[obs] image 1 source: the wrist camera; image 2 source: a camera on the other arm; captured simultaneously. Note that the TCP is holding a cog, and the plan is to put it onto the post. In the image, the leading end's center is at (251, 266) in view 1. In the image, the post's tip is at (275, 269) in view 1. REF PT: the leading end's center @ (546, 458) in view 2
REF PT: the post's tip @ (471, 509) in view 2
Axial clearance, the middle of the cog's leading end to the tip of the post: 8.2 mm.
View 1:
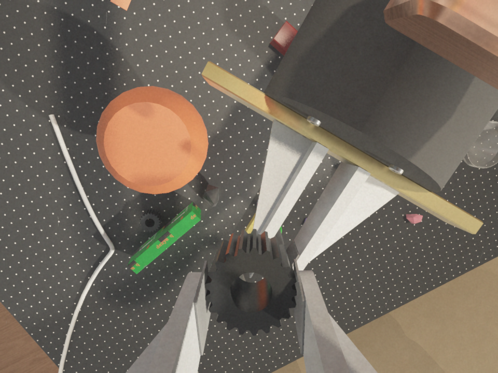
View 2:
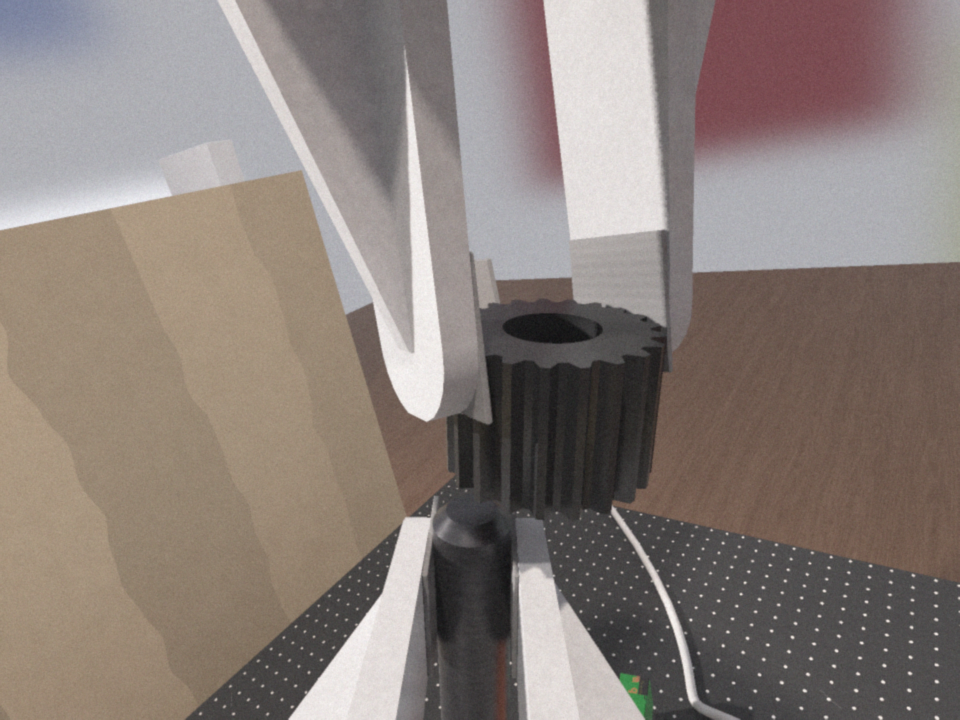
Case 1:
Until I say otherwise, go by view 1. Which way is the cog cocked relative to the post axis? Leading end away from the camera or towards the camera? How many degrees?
0°
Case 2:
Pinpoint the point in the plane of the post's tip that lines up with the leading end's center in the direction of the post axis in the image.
(252, 257)
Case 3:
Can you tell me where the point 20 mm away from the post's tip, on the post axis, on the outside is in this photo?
(280, 296)
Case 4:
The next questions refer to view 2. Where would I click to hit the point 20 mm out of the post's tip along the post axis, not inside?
(469, 379)
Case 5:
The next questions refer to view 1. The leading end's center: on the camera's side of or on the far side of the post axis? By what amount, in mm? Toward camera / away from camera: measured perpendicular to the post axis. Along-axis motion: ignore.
5.6 mm to the camera's side
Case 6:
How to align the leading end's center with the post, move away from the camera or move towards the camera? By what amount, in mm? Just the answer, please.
5.6 mm away
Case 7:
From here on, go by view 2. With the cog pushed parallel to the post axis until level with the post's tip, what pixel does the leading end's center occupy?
(544, 508)
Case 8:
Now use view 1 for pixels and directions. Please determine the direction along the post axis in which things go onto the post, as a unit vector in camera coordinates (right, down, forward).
[0.02, -0.15, 0.99]
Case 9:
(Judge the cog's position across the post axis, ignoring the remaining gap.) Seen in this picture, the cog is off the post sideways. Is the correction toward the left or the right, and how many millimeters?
Toward the right, 8.7 mm
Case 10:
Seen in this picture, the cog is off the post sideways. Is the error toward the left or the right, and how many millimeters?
Toward the left, 8.7 mm
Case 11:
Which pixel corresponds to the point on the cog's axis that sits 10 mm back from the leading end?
(251, 278)
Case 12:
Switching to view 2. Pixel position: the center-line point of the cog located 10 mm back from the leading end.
(549, 391)
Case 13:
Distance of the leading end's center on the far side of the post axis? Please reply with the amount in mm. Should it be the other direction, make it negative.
0.6
